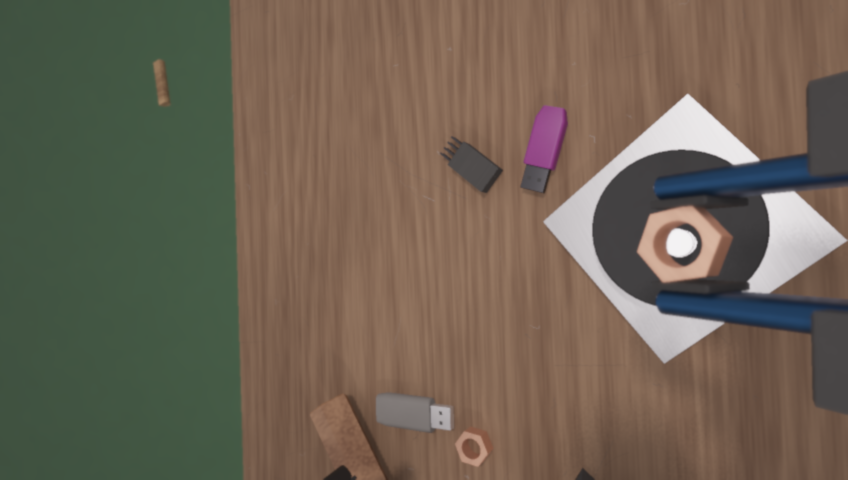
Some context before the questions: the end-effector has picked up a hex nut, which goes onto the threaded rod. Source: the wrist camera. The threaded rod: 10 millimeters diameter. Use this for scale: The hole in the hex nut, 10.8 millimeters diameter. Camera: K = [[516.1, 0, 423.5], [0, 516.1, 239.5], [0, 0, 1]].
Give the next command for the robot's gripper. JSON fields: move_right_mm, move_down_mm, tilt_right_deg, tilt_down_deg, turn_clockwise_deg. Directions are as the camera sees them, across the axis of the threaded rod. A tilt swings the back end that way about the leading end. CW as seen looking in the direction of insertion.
{"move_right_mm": -5.8, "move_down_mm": -0.7, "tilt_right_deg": 17, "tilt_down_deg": 1, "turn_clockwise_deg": 0}
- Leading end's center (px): (690, 245)
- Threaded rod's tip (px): (678, 242)
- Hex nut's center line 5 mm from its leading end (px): (682, 244)
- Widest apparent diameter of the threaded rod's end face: 30 px
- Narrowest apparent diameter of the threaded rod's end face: 27 px
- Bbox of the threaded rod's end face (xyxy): [663, 229, 693, 256]
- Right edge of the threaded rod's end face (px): (693, 242)
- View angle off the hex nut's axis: 19.1°
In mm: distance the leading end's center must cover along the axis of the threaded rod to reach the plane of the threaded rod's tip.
Hard to tell when looking along the axis: roughly 53 to 74 mm. A look from the side would settle it.
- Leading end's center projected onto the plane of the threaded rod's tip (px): (696, 244)
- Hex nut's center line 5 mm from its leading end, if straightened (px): (689, 245)
